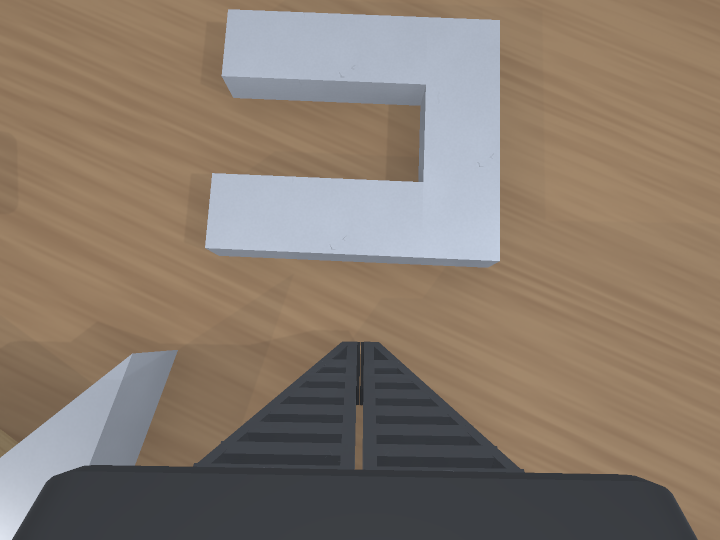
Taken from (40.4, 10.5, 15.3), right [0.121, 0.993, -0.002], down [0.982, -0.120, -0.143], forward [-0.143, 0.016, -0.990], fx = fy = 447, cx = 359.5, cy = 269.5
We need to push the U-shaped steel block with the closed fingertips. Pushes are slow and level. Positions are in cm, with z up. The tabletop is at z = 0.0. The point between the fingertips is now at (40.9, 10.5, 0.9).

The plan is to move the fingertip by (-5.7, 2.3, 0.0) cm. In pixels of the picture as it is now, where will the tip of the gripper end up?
(406, 170)

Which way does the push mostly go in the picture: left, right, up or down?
up

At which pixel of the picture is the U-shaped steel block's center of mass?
(373, 139)

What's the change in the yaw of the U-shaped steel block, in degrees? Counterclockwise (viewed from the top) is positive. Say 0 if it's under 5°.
9
